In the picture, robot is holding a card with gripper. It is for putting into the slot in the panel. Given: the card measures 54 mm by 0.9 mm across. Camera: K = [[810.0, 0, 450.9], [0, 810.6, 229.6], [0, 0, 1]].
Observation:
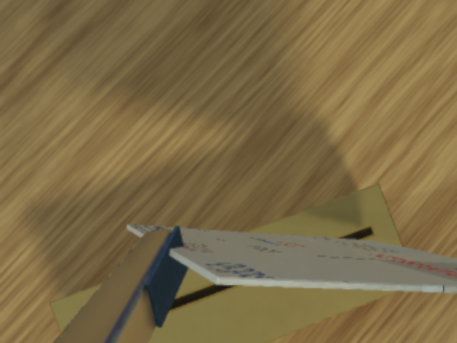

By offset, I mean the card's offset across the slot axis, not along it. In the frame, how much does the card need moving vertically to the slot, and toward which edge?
7 mm, toward the bottom edge

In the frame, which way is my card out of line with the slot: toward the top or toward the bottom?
top

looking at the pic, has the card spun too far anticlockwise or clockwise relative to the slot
clockwise

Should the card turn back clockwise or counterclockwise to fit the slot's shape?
counterclockwise

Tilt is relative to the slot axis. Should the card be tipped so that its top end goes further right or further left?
left

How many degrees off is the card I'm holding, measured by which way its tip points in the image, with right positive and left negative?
-17°

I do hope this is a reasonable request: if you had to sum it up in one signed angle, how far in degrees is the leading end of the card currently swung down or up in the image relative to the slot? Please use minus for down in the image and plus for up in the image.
+9°

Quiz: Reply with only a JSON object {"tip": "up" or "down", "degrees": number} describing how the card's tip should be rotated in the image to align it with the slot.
{"tip": "down", "degrees": 9}
